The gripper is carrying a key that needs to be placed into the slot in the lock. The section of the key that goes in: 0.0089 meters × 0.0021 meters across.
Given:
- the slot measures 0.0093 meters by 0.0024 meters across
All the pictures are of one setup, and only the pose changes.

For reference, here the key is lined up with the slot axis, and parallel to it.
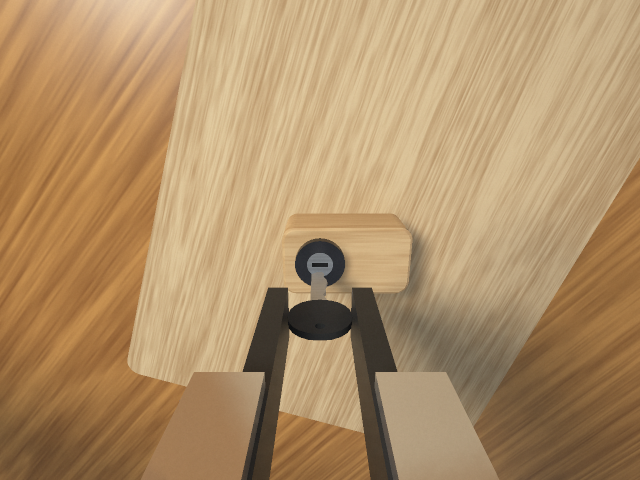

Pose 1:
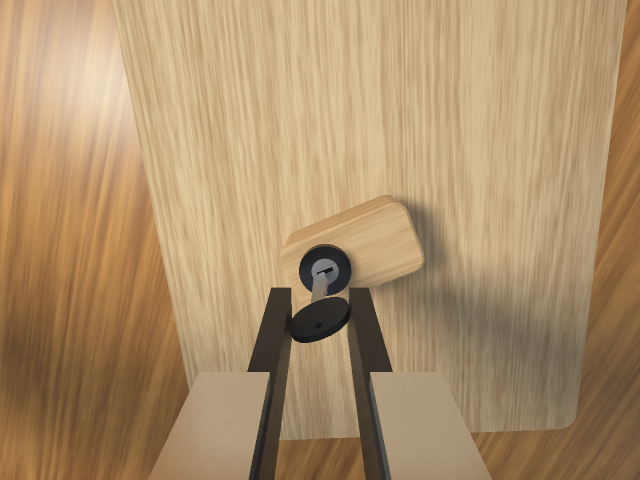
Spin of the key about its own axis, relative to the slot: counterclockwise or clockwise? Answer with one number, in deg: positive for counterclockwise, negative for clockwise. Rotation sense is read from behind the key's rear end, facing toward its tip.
-1
